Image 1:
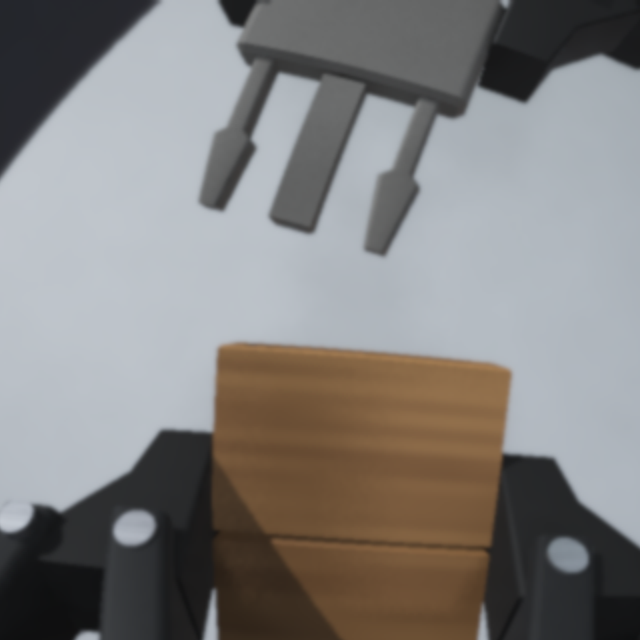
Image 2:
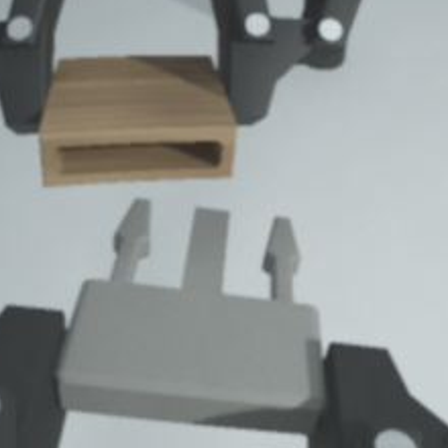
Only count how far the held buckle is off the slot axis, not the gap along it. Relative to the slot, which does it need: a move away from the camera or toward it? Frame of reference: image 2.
toward

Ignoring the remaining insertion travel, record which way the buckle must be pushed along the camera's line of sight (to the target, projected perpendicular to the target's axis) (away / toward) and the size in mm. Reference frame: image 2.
Toward, 5.4 mm

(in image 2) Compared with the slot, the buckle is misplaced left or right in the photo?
Right

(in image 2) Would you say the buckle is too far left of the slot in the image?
No

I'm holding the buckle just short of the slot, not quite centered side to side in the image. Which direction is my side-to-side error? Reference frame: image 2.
Rightward.

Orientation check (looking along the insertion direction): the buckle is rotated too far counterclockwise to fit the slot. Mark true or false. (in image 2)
False

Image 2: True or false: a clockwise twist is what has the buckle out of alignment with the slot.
True

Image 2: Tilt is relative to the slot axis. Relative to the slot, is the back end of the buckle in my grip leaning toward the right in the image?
No

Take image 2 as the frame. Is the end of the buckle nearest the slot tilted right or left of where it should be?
right

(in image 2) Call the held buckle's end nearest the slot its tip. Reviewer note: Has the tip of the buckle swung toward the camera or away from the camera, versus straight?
The tip has swung 2° away from the camera.

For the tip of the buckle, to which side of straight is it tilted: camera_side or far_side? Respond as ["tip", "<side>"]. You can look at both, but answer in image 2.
["tip", "far_side"]

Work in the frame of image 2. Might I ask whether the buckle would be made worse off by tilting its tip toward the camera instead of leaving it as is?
No
